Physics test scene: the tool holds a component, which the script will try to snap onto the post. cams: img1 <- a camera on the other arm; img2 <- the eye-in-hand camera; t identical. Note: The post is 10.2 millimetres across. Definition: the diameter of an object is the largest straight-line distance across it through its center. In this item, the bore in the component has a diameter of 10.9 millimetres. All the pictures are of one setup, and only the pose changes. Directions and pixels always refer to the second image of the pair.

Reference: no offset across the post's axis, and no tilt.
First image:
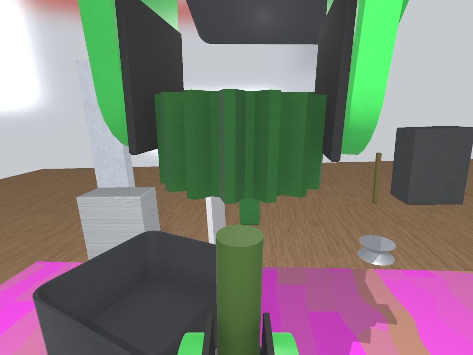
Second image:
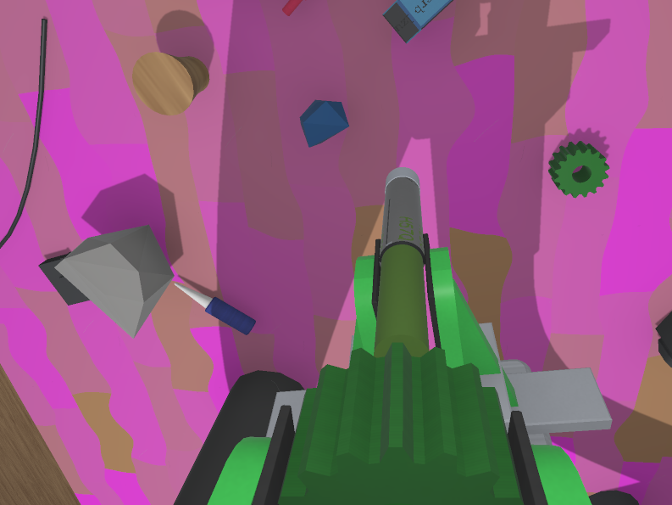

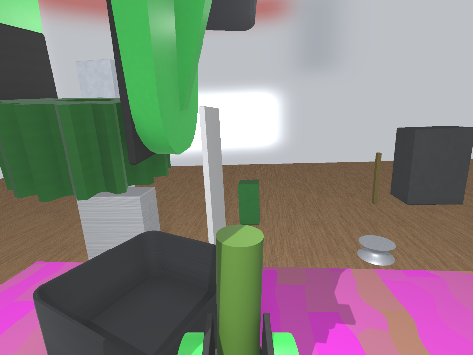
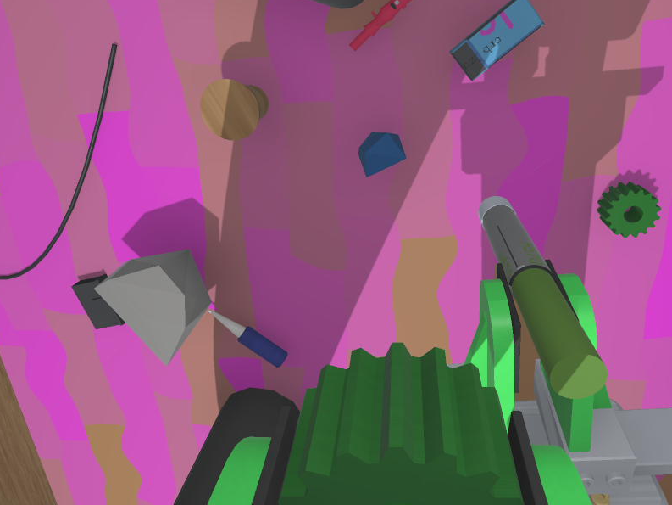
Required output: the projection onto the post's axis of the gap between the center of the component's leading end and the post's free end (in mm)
12.1

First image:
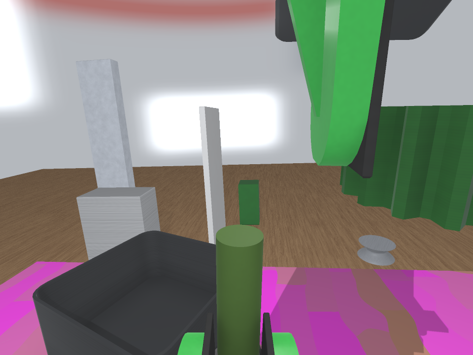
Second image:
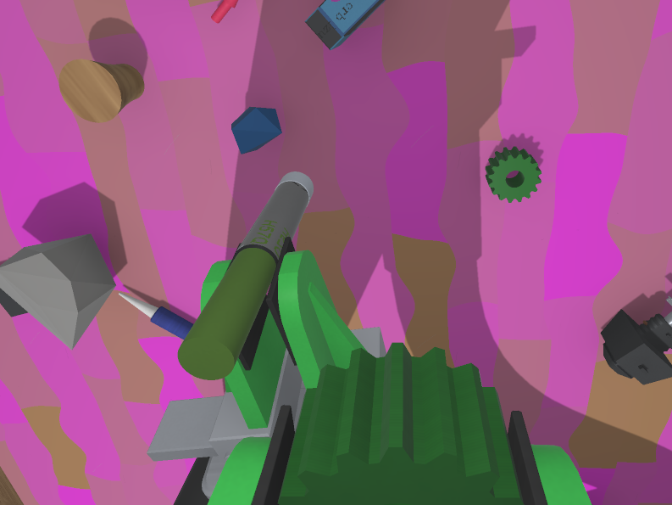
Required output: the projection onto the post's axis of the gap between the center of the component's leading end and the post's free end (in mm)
11.2
